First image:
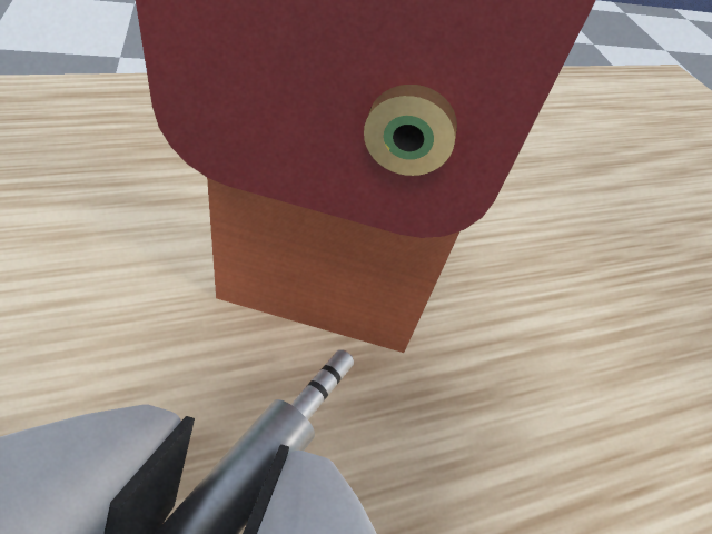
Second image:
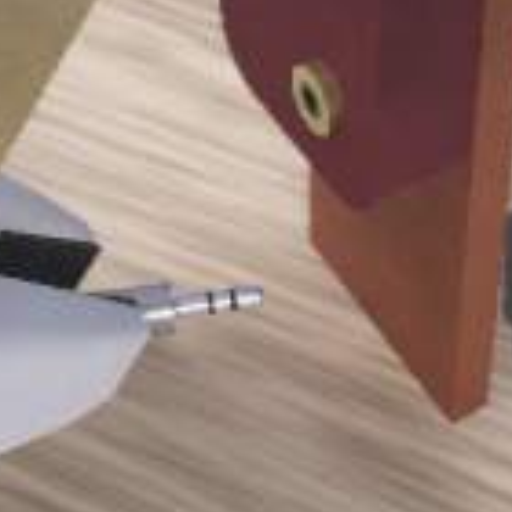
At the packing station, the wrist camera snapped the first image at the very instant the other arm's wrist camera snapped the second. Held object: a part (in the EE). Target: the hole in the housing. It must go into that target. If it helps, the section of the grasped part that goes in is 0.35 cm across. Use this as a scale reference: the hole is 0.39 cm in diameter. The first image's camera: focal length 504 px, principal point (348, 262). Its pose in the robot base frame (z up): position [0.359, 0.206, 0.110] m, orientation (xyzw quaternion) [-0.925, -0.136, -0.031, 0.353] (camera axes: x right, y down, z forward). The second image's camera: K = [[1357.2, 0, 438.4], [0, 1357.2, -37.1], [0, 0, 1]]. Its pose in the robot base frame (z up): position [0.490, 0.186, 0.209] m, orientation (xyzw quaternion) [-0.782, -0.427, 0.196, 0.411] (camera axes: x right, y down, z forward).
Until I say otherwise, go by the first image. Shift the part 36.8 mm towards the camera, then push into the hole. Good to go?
No. Swing the part's rear end 21° right, pivoting on its tip. Then make that move, and push it straight in.
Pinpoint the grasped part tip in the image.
(346, 355)
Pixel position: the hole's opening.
(408, 138)
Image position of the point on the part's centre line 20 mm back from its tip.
(266, 451)
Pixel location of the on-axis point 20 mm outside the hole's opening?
(376, 253)
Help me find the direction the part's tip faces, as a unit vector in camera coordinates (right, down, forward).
[0.56, -0.56, 0.61]
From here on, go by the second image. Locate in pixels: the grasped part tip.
(262, 295)
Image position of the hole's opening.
(310, 100)
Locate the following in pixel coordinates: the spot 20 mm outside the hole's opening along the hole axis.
(185, 150)
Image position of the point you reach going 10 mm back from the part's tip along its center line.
(199, 304)
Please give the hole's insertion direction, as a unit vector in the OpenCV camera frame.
[0.83, -0.30, 0.47]
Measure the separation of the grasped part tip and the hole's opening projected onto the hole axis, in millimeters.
9.3
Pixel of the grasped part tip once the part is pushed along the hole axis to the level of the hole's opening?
(313, 271)
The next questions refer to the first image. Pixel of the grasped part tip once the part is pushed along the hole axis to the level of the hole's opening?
(359, 311)
